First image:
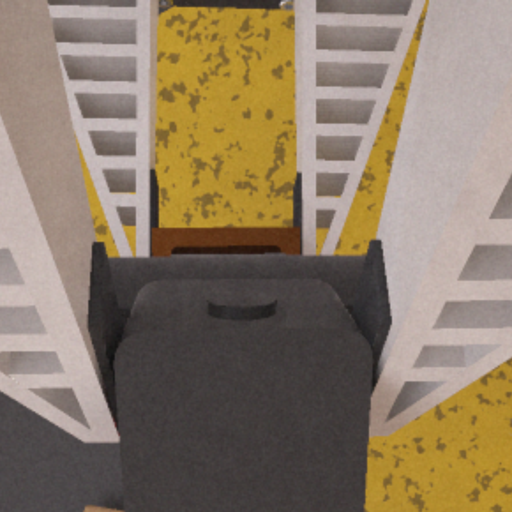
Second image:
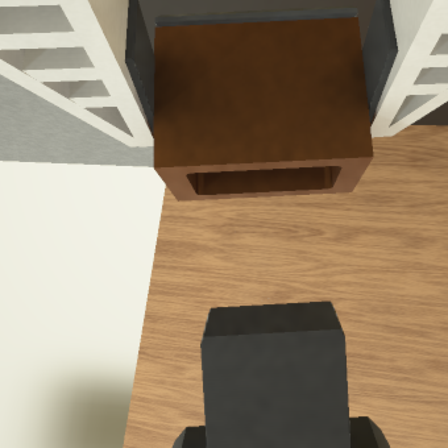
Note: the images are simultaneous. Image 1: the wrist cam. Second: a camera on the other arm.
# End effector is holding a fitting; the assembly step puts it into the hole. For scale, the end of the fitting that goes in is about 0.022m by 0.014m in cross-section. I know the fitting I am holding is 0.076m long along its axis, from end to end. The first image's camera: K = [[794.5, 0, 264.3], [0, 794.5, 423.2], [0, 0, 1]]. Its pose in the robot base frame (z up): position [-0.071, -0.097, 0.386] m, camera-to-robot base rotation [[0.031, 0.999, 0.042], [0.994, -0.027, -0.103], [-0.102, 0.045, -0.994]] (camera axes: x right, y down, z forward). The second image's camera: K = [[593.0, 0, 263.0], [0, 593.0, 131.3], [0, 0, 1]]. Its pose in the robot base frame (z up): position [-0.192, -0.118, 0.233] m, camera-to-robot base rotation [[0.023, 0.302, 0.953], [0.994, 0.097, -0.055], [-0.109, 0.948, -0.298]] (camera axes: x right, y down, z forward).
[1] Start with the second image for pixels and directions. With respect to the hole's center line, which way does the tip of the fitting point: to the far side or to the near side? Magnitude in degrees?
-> near side, 20°
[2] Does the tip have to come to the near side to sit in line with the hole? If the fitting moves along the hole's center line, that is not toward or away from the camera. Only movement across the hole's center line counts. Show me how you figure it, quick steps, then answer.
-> Tip at (271, 317), hole at (264, 181)
Gap along the axis ≈ 21.7 mm
Pushed straight in, it lands at (264, 187)
Its miss has a component of 5.7 px to the far side
Scale that way ≈ 1.33 px/mm
Offset = 5.7 / 1.33 = 4.3 mm
So: yes
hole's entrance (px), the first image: (227, 283)
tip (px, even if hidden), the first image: (228, 289)
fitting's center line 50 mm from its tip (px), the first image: (237, 370)
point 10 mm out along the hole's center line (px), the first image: (227, 276)
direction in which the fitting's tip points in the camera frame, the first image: [-0.06, -0.38, 0.92]
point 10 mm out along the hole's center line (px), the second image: (267, 242)
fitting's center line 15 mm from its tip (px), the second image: (276, 408)
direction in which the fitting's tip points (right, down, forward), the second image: [-0.05, -1.00, -0.04]
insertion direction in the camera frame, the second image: [-0.05, -0.95, 0.31]
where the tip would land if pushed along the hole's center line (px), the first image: (227, 302)
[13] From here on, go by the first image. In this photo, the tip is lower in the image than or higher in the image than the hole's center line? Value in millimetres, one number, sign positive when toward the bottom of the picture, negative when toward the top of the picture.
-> 4.3
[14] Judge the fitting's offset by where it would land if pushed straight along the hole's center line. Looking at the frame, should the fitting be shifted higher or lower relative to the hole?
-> Higher
